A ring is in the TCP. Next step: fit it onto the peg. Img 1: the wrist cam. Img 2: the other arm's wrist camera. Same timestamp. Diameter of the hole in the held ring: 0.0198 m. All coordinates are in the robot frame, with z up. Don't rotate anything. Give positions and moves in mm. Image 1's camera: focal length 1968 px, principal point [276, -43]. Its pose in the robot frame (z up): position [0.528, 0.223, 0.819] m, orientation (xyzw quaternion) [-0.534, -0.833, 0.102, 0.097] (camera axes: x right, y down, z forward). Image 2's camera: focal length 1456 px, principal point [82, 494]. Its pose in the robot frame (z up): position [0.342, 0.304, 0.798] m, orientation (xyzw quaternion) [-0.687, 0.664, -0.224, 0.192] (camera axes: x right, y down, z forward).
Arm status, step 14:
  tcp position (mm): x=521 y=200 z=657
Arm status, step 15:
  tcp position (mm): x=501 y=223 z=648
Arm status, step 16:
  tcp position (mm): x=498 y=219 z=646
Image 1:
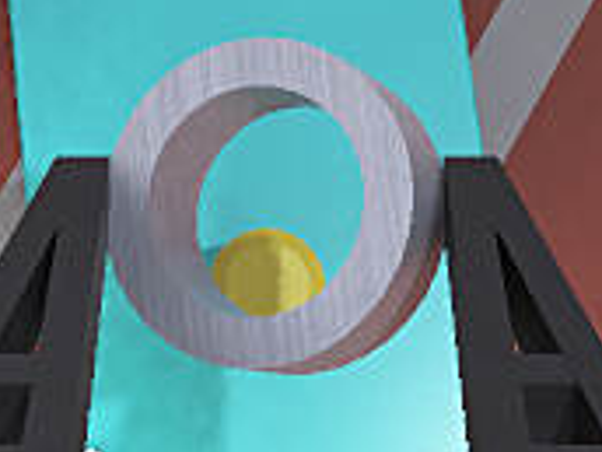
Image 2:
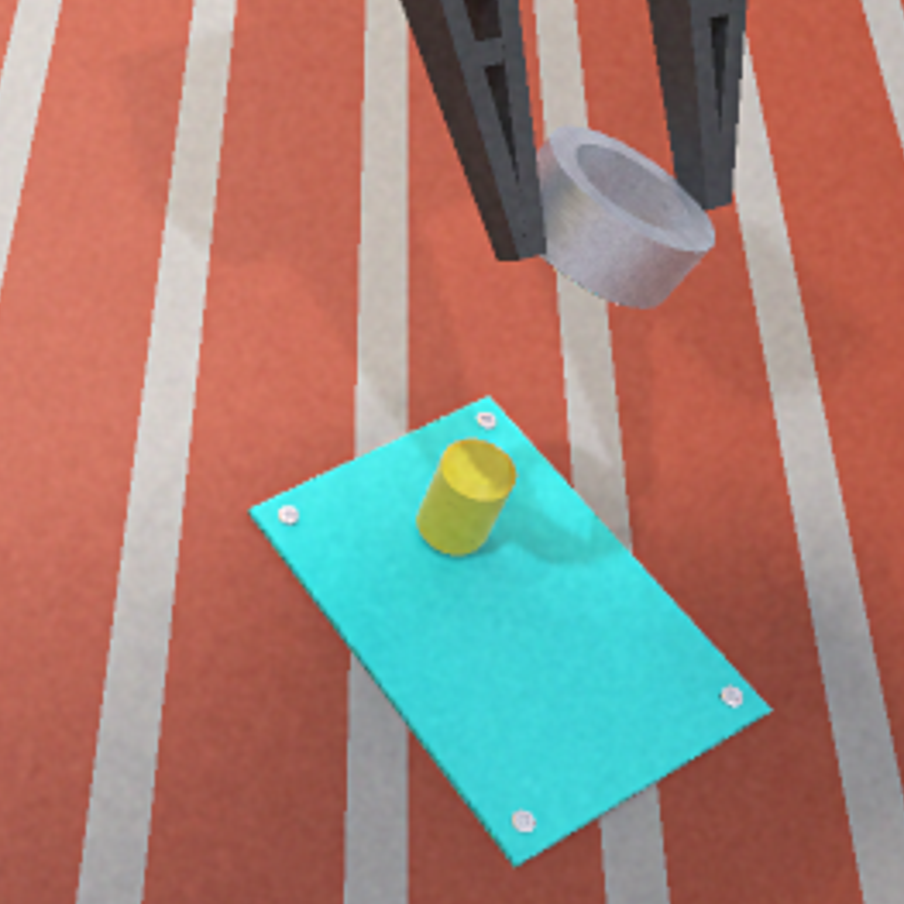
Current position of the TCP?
x=498 y=219 z=646
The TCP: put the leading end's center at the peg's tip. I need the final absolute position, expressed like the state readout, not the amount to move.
x=498 y=219 z=590
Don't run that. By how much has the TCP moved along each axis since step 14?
x=-23 y=19 z=-11
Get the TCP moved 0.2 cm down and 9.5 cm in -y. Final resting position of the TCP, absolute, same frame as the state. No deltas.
x=498 y=124 z=644
